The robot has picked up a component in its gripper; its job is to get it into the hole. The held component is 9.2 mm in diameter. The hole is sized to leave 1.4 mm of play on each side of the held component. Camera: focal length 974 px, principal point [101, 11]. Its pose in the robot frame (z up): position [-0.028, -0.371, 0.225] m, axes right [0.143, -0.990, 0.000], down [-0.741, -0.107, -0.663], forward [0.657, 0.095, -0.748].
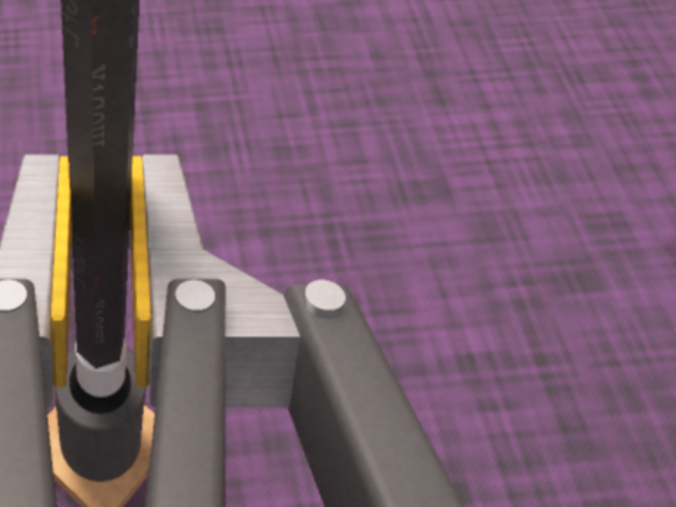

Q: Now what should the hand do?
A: It's lined up and straight, so push it straight in.

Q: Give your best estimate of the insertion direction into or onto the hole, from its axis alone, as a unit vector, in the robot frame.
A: [0.00, 0.00, -1.00]

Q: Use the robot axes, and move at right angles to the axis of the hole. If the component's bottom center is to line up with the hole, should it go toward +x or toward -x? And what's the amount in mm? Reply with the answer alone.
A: -x, 1 mm

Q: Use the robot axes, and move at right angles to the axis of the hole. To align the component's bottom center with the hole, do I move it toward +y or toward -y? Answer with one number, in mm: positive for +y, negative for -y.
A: 0

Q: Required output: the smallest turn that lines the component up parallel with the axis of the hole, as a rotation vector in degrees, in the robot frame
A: [0, 0, 0]

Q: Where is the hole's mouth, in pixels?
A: [100, 382]

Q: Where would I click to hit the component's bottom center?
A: [100, 374]

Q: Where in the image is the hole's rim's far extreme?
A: [100, 351]

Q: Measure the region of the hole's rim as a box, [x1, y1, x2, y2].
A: [68, 351, 131, 414]

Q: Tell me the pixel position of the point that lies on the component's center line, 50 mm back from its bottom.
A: [100, 248]

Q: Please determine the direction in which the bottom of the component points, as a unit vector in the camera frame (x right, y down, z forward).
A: [0.00, 0.66, 0.75]

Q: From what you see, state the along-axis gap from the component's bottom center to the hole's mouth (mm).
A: 2 mm

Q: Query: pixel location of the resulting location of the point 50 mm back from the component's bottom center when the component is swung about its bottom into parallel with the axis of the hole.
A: [100, 248]

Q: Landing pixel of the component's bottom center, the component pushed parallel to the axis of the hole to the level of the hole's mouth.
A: [100, 378]
